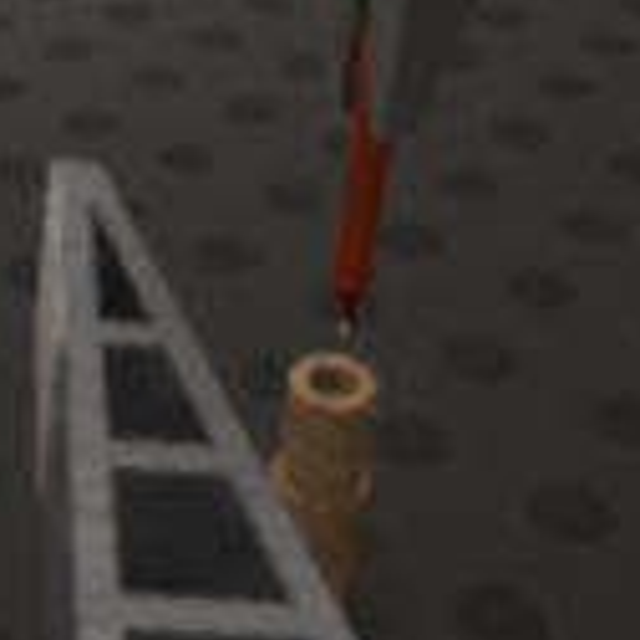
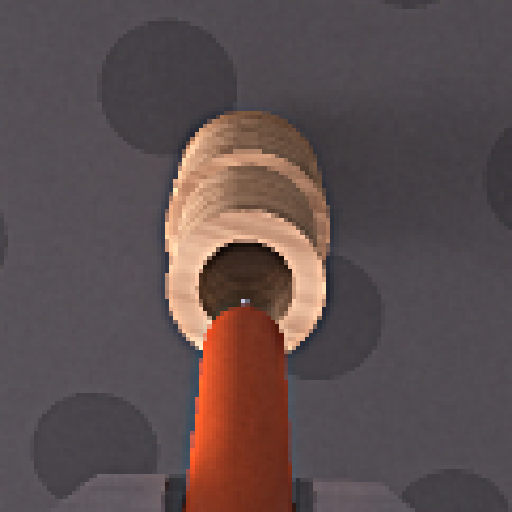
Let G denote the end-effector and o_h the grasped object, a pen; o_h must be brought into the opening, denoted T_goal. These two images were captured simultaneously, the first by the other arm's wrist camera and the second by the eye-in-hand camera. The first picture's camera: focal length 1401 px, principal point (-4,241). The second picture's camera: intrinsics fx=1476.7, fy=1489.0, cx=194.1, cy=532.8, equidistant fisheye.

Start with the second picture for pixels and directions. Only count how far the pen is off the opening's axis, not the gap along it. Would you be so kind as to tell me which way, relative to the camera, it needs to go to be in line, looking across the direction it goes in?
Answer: Away from the camera
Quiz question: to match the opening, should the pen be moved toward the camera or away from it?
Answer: Away from it
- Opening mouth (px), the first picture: (333,381)
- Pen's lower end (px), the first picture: (345,335)
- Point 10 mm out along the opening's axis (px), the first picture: (337,348)
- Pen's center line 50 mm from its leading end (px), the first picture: (369,149)
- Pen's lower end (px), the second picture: (245,305)
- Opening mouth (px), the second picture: (246,287)
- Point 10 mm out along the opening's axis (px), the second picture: (245,309)
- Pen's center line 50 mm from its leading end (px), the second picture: (240,466)
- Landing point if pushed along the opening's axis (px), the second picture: (246,275)
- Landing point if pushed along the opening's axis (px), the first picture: (339,379)
